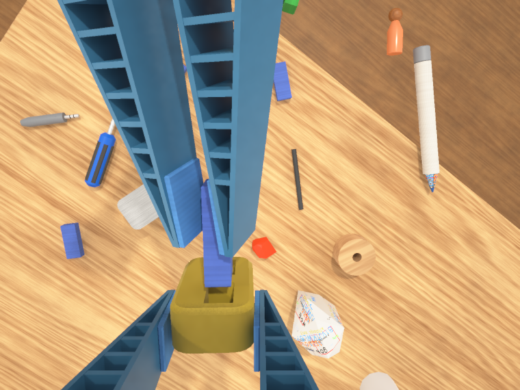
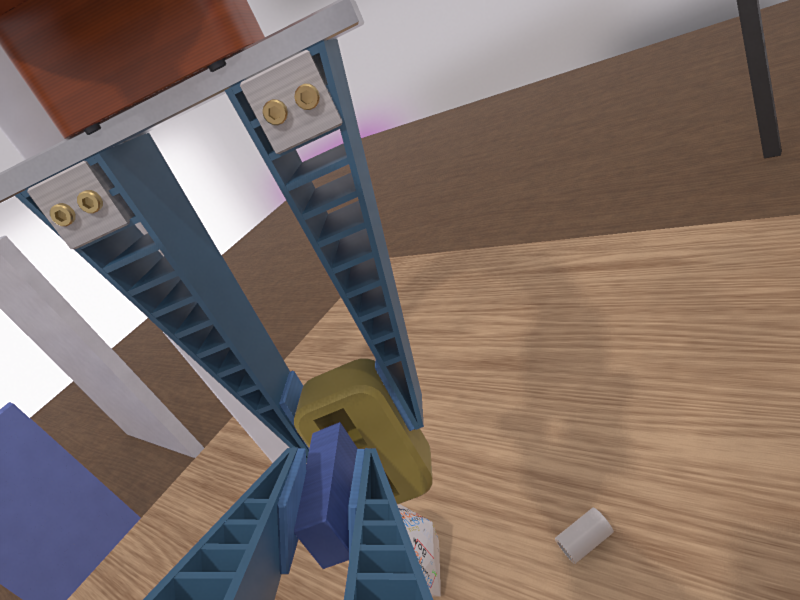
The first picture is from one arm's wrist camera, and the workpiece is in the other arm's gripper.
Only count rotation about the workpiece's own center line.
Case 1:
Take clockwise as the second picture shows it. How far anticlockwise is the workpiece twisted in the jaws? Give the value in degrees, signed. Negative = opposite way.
+27

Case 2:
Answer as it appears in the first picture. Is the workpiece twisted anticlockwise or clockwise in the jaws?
anticlockwise

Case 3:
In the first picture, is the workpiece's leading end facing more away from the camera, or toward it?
away

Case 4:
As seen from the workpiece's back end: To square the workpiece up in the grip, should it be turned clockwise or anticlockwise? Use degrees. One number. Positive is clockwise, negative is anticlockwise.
+27
